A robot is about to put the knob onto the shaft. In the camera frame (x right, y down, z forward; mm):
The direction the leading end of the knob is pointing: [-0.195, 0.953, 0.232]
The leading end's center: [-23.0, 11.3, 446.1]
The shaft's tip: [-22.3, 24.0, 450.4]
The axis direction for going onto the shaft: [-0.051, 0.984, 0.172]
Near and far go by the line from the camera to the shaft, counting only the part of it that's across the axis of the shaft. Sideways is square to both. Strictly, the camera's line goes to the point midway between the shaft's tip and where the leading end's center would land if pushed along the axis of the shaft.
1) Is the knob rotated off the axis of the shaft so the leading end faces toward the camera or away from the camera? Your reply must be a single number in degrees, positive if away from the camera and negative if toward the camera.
4
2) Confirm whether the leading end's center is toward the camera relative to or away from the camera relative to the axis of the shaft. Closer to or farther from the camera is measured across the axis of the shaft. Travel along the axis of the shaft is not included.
Toward
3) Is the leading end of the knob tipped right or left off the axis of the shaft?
Left
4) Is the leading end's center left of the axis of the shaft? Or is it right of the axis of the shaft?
Left
